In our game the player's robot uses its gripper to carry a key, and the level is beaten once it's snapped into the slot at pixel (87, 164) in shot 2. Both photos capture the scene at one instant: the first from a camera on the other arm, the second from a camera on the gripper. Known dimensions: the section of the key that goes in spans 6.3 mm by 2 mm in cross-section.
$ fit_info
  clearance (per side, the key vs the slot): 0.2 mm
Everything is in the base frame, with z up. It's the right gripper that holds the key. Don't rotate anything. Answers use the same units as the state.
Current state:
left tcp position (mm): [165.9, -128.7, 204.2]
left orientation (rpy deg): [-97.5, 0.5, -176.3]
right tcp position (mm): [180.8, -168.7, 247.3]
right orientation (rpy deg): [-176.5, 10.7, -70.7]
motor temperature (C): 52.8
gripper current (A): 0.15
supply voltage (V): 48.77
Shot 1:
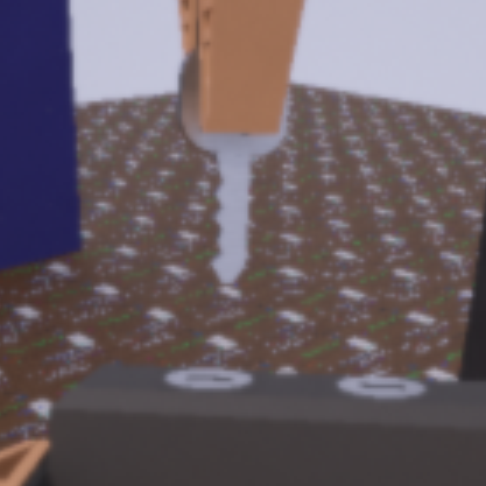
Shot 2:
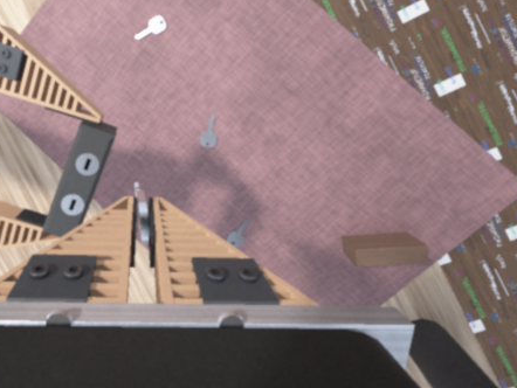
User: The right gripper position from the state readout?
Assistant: [180.8, -168.7, 247.3]
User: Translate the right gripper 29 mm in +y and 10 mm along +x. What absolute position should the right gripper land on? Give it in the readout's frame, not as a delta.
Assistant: [190.8, -139.7, 247.3]
